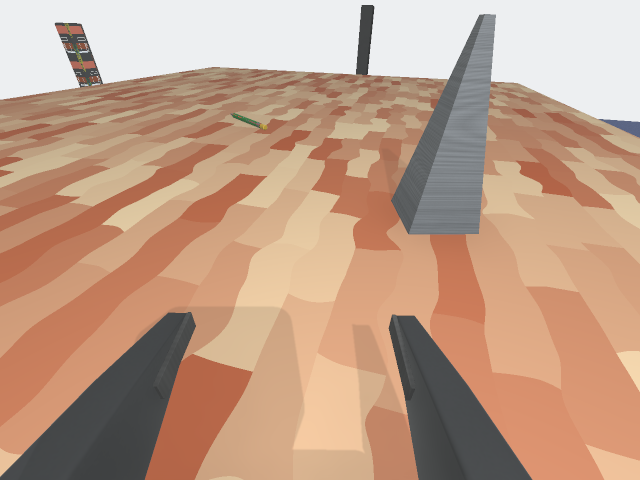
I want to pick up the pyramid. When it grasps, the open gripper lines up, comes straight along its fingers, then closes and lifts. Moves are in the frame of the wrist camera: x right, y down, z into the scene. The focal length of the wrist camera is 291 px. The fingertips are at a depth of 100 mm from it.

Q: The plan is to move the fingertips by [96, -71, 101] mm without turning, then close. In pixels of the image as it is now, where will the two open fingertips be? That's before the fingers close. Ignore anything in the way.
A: [397, 175] and [493, 176]

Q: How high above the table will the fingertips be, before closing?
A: 38 mm

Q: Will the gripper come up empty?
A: No.

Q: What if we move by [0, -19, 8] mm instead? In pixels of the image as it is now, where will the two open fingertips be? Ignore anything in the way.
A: [203, 260] and [385, 263]

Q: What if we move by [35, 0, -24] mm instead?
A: [289, 343] and [545, 346]

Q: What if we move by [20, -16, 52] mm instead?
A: [276, 260] and [405, 262]

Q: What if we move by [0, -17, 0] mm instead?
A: [194, 267] and [389, 270]

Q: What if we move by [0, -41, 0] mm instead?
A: [194, 199] and [389, 202]

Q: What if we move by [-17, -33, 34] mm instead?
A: [189, 226] and [336, 228]
